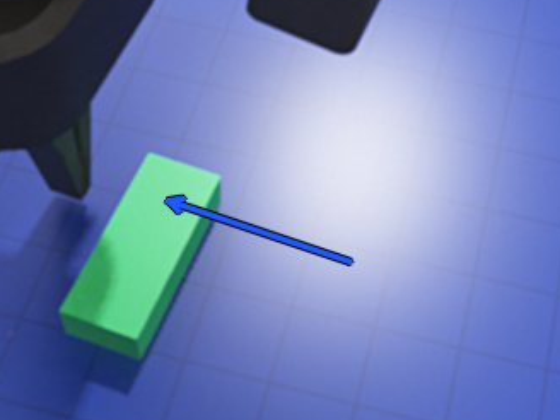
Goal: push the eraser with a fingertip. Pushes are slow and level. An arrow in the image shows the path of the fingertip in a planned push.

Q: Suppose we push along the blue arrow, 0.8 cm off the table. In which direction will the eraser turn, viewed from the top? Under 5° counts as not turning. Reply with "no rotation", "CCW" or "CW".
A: CCW
